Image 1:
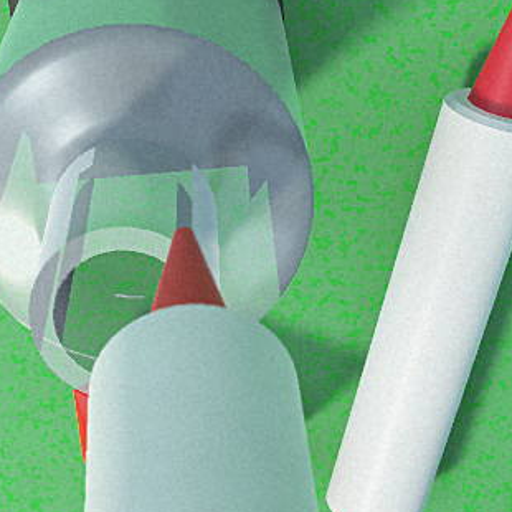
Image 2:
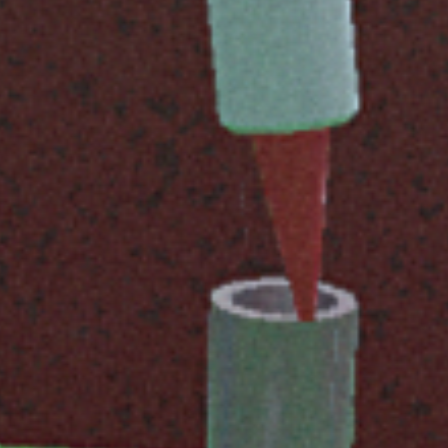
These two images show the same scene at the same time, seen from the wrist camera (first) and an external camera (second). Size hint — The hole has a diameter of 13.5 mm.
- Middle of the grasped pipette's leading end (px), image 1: (184, 236)
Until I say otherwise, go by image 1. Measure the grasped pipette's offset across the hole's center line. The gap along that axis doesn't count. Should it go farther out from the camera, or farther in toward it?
Farther out from the camera, 9 mm.
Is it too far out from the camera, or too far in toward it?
Too far in toward the camera, 9 mm.
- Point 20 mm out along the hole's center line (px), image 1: (115, 419)
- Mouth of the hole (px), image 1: (124, 317)
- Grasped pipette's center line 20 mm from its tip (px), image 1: (191, 358)
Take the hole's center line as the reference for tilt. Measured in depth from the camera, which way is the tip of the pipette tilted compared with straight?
Toward the camera
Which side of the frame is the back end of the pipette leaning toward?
Right
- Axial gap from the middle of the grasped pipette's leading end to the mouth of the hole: 0 mm
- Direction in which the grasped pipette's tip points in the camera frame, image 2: [0.10, 0.98, 0.16]
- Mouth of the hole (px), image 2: (283, 299)
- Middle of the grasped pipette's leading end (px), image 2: (307, 320)
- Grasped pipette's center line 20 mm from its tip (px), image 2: (292, 155)
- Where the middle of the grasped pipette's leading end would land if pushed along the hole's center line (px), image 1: (184, 235)
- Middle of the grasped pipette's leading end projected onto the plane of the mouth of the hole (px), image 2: (307, 322)
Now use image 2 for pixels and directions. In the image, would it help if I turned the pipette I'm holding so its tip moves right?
No
